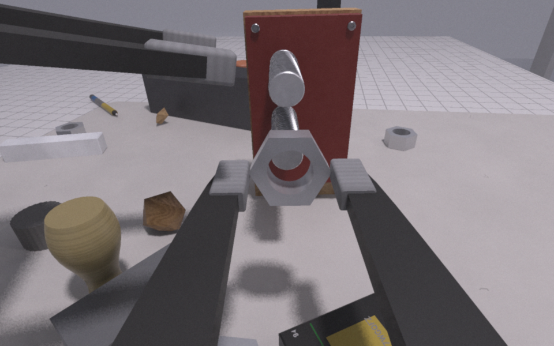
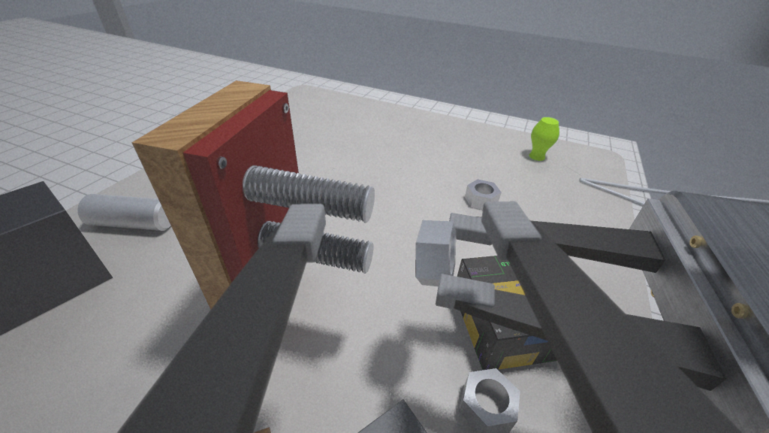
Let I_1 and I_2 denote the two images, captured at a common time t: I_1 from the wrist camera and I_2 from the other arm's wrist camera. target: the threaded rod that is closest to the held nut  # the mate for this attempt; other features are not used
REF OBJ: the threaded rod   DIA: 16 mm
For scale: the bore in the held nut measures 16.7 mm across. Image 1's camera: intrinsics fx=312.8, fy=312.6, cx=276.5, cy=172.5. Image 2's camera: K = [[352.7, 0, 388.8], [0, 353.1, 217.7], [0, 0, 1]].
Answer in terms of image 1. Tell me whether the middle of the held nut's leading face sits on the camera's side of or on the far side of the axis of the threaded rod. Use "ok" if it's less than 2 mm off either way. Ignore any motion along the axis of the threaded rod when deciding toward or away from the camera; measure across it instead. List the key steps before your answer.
Image 1: leading end at [289, 161], threaded rod at [287, 156]
Image 2: leading end at [421, 252], threaded rod at [369, 257]
Let g be the gap along the axis, d the offset away from image 1's camera, and s the offset to the right in image 1
s ≈ 0.7 mm
In image 1 it looks 2.2 mm out along the axis: 0.47 g + 0.89 d = 2.2
In image 2 it looks 22.2 mm out along the axis: 0.98 g + 0.14 d + 0.11 s = 22.2
Solving: g = 24.0 mm, d = -10.2 mm
So: camera's side
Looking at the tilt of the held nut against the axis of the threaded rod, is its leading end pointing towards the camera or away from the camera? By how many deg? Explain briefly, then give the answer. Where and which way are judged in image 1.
If it were straight, the held nut would be seen about 29° from end-on
It's seen about 17° from end-on
Its back end leans 29 - 17 = 12° towards the camera, so its leading end points away from the camera
So: away, 12°
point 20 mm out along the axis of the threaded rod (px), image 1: [288, 178]
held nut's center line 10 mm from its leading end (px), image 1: [289, 169]
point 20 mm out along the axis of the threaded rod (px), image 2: [410, 266]
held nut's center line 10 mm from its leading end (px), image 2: [444, 254]
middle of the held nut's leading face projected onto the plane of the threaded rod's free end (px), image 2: [369, 242]
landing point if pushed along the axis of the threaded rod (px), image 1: [287, 136]
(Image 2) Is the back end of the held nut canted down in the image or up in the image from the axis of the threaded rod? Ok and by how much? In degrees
up, 7°
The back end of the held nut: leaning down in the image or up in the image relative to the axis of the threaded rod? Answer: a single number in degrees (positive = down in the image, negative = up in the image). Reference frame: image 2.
-7
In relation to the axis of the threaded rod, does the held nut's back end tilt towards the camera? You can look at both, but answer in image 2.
yes
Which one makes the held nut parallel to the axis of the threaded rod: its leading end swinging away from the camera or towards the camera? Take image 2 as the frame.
towards
